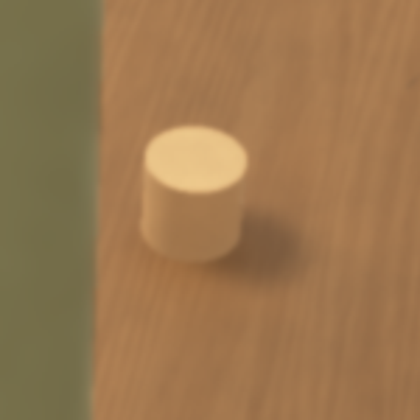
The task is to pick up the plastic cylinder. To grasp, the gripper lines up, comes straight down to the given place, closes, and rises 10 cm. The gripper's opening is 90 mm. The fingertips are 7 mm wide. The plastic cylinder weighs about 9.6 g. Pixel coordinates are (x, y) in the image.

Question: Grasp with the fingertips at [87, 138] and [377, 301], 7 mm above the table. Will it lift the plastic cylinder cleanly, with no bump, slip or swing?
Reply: Yes.
